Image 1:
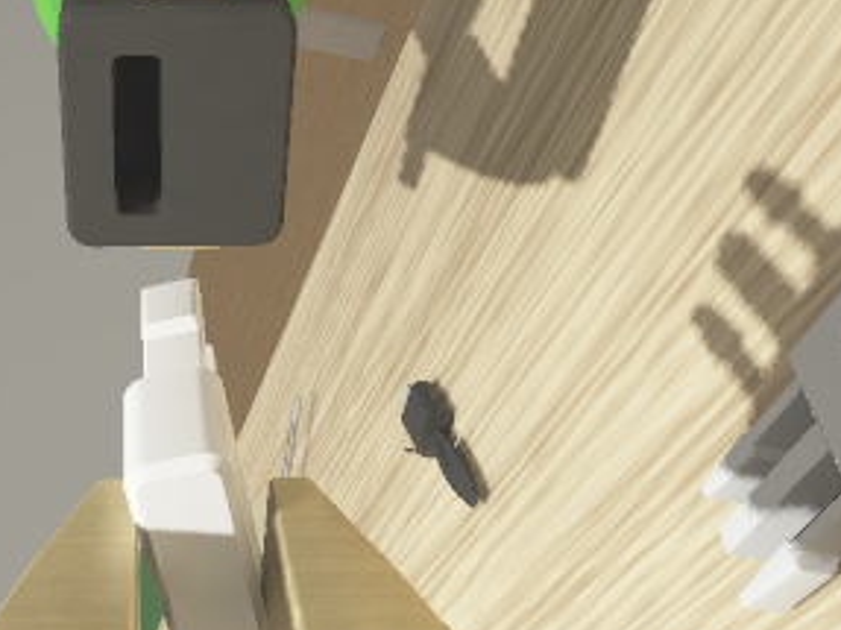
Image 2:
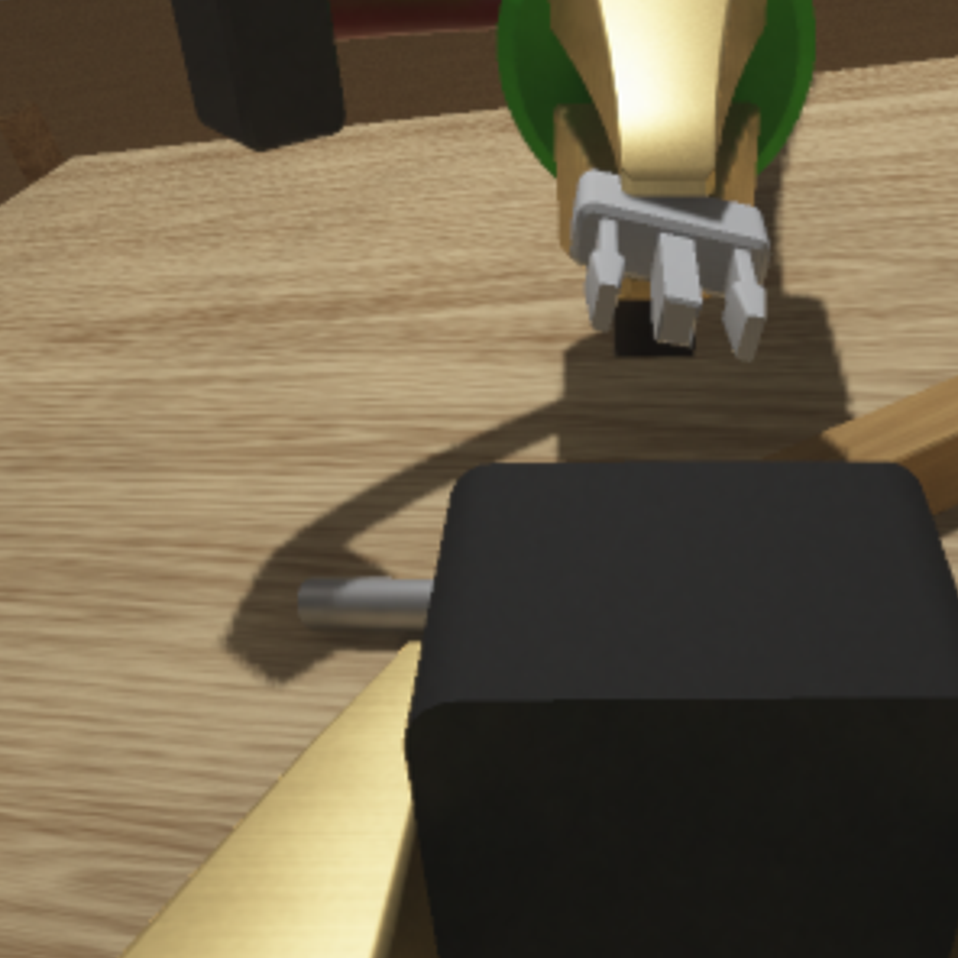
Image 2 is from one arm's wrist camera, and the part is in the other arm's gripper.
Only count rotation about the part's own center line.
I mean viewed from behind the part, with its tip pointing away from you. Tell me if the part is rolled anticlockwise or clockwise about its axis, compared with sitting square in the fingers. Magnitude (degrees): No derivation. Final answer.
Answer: anticlockwise, 13°

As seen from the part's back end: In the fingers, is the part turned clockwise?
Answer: no

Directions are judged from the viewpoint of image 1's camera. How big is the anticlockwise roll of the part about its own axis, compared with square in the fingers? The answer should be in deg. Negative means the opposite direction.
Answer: +13

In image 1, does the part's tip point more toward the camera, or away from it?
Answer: away
